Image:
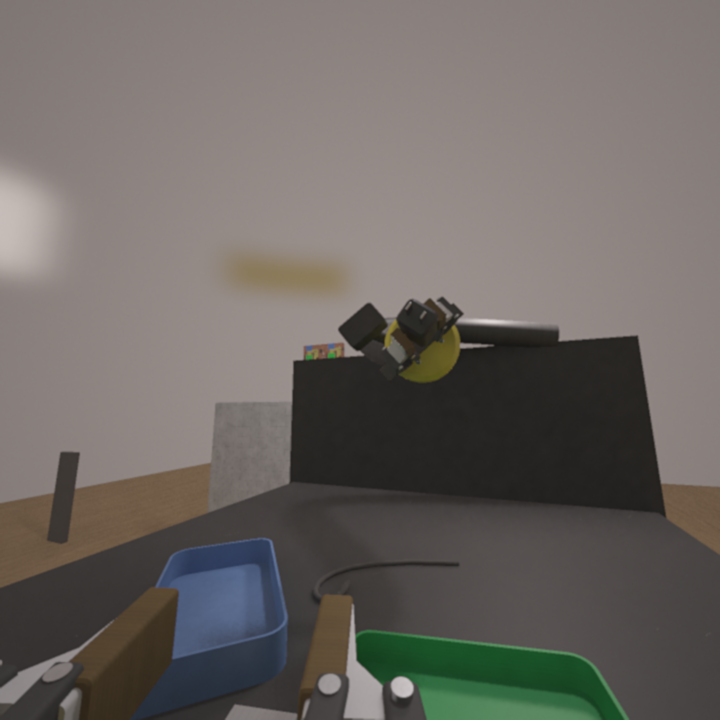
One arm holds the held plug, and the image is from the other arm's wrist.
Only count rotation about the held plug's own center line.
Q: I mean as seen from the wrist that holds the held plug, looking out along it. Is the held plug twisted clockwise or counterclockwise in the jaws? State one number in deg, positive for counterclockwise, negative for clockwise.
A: -12.3
